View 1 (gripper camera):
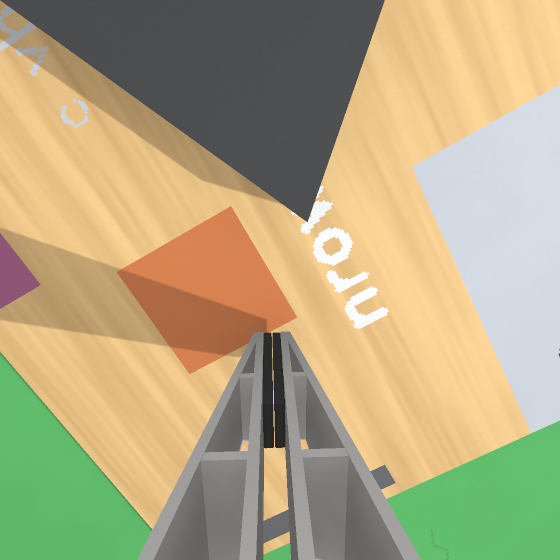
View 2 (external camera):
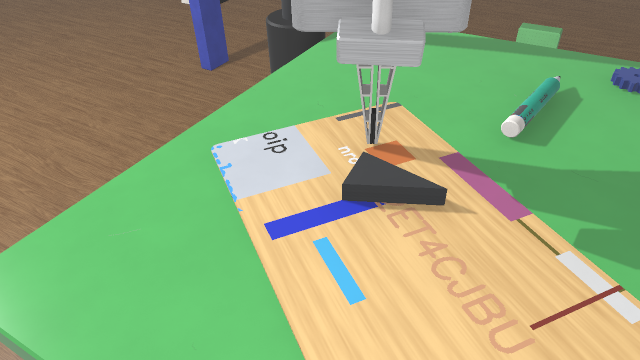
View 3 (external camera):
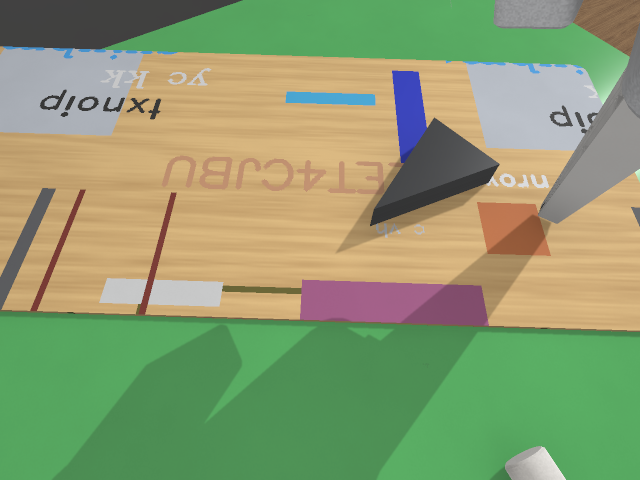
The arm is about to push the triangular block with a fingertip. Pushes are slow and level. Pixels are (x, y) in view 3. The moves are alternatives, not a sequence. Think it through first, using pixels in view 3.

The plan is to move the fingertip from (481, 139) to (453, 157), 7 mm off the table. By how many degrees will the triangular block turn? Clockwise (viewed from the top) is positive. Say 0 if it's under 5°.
Center of mass: (433, 170)
Looking along the push, its line passes 1 mm right of the center of mass.
That leaves almost no lever to turn it.
Answer: 0

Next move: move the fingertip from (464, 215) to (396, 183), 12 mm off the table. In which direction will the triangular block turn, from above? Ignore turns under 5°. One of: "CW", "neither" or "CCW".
Center of mass: (433, 170)
Looking along the push, its line passes 23 mm left of the center of mass.
Pushing on the left turns it clockwise.
Answer: CW

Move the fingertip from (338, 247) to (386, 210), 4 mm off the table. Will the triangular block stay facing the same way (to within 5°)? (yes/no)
Center of mass: (433, 170)
The line of the push goes through the center of mass.
That leaves almost no lever to turn it.
Answer: yes
